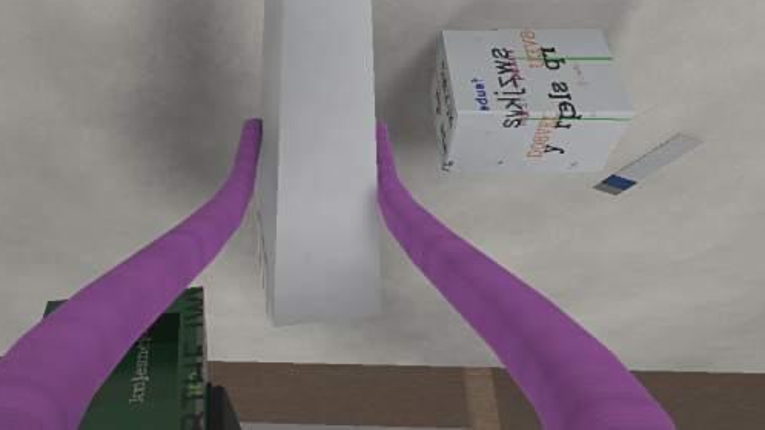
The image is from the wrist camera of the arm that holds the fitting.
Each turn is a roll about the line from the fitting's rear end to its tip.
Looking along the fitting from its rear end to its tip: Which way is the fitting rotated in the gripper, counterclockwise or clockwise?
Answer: Counterclockwise
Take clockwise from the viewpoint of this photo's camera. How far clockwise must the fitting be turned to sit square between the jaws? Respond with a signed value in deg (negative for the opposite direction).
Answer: +10
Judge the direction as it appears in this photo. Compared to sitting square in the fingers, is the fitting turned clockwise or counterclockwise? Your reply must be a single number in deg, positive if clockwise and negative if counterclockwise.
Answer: -10
